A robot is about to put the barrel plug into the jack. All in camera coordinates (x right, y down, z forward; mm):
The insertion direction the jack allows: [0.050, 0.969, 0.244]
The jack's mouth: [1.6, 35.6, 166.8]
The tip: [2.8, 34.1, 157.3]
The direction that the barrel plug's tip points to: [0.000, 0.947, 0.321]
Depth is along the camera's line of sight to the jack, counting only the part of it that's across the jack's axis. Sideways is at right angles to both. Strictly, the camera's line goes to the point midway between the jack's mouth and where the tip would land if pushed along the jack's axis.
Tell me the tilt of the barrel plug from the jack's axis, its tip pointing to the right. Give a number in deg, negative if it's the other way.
-3
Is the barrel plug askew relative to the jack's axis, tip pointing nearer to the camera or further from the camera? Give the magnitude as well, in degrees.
Further, 5°
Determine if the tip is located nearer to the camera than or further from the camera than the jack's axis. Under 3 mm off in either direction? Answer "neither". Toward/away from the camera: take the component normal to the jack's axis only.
Nearer
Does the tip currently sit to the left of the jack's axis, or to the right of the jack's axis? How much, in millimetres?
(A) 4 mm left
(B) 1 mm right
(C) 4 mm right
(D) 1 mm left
B
